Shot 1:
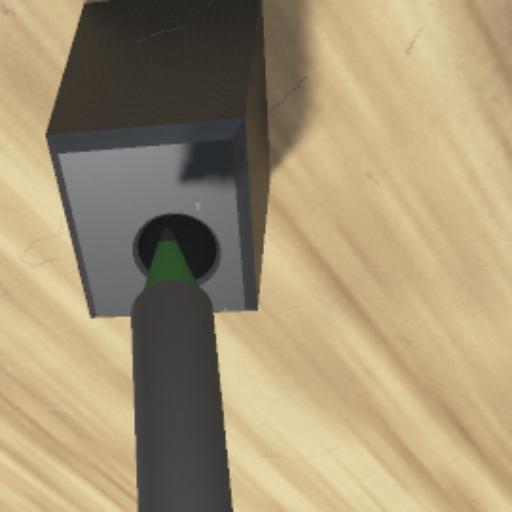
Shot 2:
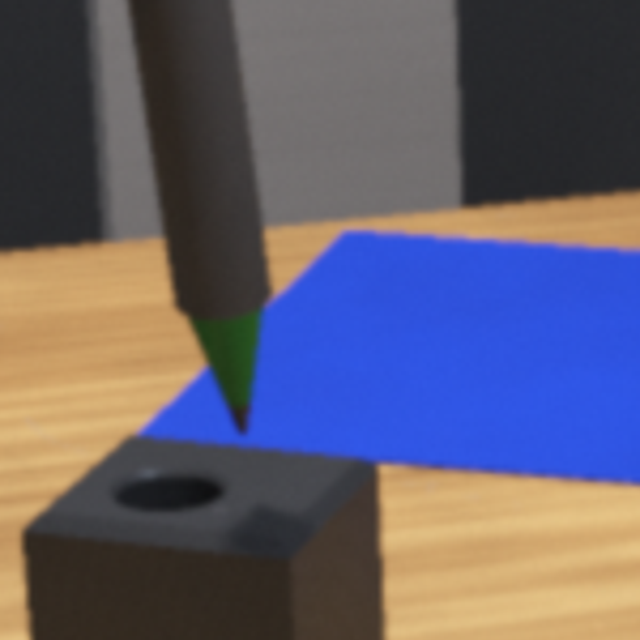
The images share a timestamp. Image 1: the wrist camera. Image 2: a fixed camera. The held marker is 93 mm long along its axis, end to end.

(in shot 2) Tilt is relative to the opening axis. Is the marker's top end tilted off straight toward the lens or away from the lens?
Toward the lens, 8 degrees.
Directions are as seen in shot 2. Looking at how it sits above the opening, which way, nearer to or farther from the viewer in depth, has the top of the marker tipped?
Toward the viewer
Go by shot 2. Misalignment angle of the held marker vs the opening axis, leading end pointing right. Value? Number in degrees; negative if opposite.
5
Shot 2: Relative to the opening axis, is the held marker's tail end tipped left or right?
left
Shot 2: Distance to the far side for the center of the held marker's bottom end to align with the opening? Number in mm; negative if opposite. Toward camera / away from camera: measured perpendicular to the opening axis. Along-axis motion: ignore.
5
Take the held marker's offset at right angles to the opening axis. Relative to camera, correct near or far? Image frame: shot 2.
Far
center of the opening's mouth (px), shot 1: (176, 252)
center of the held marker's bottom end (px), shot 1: (166, 230)
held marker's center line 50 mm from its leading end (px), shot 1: (183, 485)
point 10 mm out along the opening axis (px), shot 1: (170, 293)
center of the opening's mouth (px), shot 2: (169, 489)
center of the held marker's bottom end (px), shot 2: (243, 433)
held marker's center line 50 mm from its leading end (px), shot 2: (187, 52)
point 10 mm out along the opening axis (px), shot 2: (164, 412)
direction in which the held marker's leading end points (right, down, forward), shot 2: [0.07, 0.86, 0.50]
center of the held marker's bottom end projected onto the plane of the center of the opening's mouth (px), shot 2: (246, 499)
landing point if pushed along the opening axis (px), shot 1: (172, 195)
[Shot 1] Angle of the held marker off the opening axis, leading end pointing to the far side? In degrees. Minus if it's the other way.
1
